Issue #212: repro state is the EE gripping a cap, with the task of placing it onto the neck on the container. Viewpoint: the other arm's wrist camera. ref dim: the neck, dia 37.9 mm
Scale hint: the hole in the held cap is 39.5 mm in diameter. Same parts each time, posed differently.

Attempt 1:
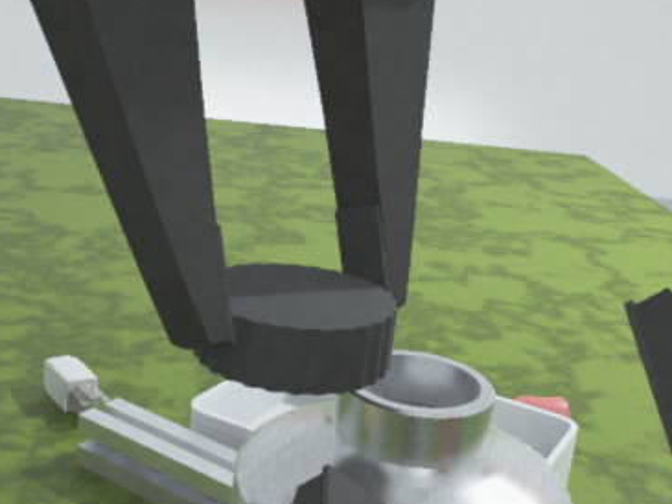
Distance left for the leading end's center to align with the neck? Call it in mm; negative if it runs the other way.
-29.1
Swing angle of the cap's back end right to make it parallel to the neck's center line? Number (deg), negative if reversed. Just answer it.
-0.2
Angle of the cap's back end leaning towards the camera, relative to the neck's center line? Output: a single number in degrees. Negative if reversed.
-0.3

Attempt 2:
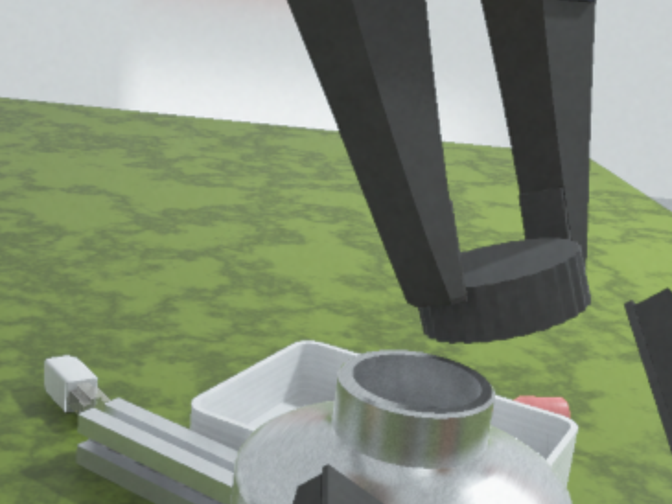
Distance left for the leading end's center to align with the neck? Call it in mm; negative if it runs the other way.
19.2
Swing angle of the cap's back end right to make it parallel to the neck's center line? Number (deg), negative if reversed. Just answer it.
20.2
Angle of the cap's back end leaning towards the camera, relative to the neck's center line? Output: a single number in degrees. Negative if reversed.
-2.0

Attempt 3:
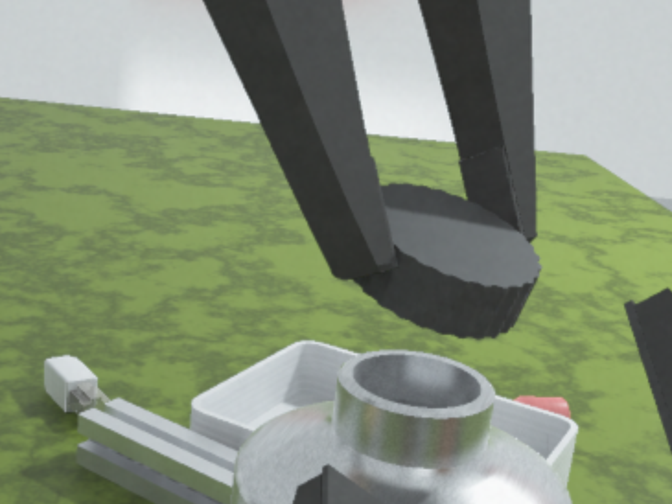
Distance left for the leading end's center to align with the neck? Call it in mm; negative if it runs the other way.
-0.1
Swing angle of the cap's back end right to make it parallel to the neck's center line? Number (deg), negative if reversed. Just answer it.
-14.3
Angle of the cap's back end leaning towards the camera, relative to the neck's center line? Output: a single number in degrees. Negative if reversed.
10.6

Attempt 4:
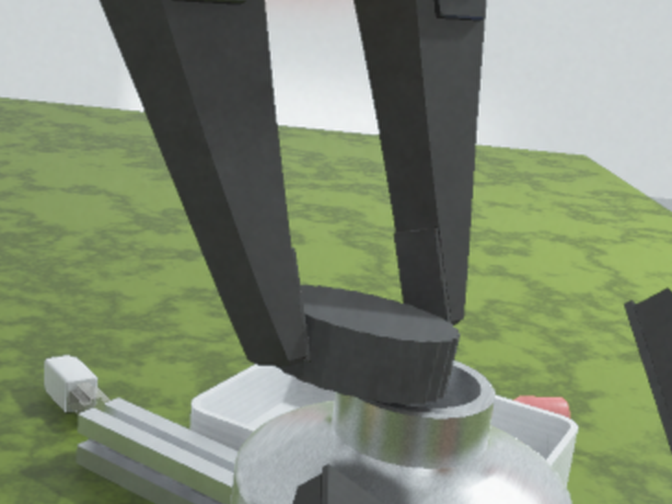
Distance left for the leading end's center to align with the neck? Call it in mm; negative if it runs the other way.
-14.8
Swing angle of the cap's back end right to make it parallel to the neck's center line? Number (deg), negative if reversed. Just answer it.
-5.6
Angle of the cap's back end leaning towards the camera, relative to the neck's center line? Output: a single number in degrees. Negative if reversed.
-7.6

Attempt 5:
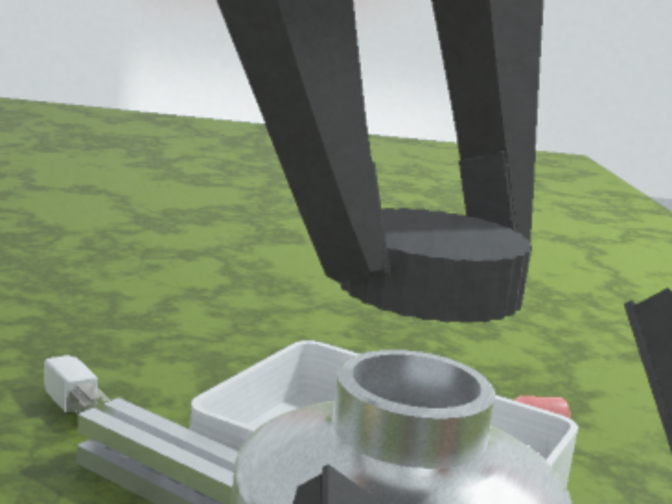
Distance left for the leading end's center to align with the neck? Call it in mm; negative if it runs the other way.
0.0
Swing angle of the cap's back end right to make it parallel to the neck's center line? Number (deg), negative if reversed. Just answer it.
0.0
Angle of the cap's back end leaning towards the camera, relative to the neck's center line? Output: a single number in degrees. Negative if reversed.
0.0

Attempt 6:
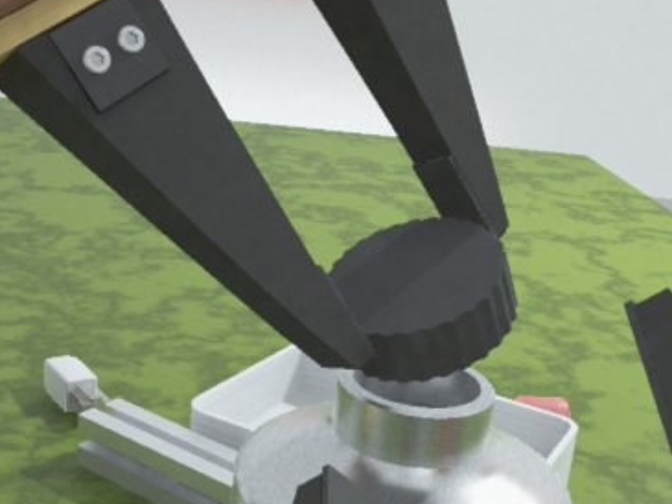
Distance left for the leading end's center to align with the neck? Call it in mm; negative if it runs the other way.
0.2
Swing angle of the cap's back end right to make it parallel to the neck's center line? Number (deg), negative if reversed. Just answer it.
19.3
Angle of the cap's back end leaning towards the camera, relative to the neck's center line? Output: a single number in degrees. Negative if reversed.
21.5

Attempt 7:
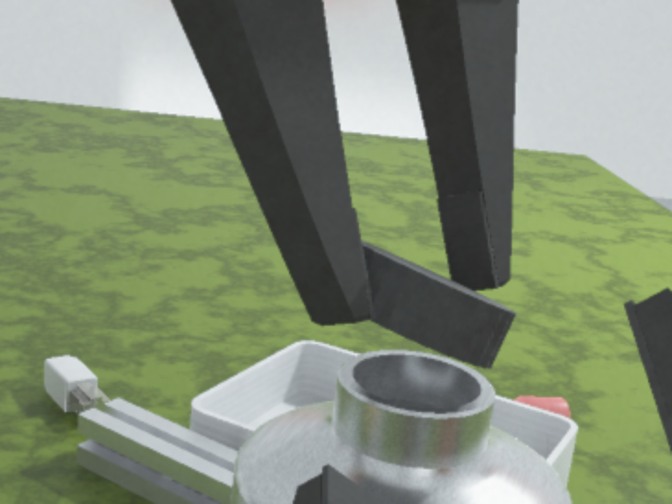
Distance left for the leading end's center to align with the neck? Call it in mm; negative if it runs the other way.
-4.0
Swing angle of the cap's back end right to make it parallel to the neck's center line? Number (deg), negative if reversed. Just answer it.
-16.7
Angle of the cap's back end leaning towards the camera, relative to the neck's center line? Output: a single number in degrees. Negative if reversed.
-14.5
